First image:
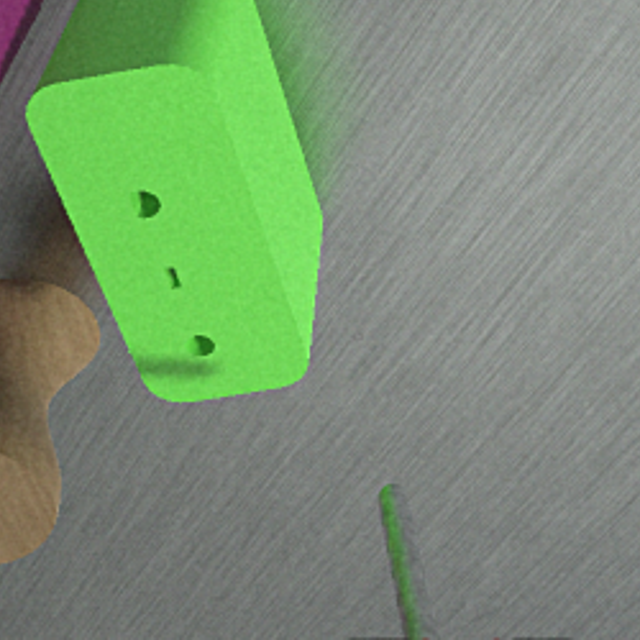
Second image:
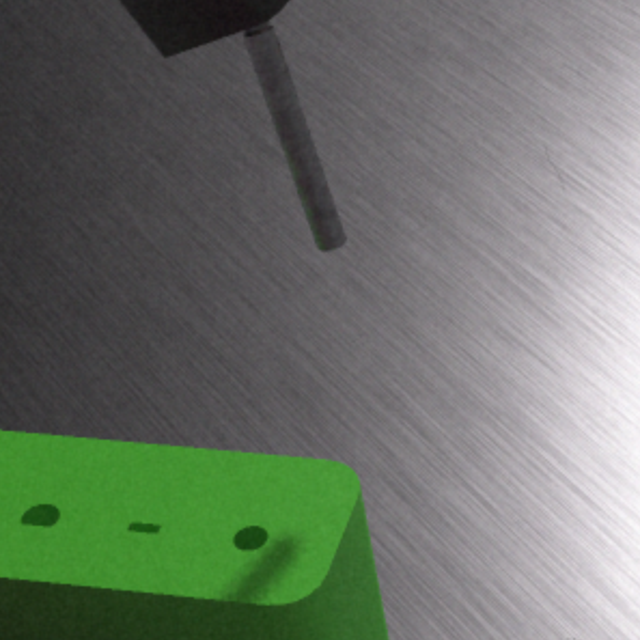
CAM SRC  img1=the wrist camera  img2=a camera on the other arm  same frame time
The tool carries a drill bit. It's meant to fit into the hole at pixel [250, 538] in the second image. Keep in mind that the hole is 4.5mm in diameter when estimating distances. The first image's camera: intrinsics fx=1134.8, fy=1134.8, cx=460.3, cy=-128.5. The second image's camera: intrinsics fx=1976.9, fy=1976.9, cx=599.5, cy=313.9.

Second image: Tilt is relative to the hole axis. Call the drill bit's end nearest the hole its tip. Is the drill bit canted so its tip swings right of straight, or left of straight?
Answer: Right

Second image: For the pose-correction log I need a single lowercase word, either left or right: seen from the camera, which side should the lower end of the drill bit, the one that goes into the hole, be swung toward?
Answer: left

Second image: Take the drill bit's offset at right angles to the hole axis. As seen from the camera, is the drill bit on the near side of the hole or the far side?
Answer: far

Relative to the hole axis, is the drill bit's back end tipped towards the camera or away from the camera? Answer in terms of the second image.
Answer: away

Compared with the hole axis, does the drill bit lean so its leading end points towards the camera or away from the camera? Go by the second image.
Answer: towards

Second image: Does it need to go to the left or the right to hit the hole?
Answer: left

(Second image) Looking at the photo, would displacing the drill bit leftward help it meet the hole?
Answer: Yes

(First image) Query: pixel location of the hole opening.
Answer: [200, 345]

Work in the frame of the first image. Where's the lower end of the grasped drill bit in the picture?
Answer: [391, 495]

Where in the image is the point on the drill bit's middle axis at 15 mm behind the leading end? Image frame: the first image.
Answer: [409, 579]

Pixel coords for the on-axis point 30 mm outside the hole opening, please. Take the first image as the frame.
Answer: [161, 533]

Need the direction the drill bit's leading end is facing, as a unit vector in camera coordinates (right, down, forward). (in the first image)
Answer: [-0.20, -0.15, 0.97]

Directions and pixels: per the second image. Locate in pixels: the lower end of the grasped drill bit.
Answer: [332, 246]

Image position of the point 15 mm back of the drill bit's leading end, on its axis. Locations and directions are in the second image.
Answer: [296, 140]

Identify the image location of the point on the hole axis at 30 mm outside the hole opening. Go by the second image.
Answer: [207, 360]

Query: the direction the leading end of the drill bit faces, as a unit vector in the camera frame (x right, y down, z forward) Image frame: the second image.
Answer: [0.26, 0.89, 0.38]

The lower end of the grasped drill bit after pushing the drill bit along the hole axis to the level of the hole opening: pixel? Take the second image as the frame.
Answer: [359, 392]

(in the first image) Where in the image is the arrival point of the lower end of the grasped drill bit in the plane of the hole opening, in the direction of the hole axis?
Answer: [394, 342]
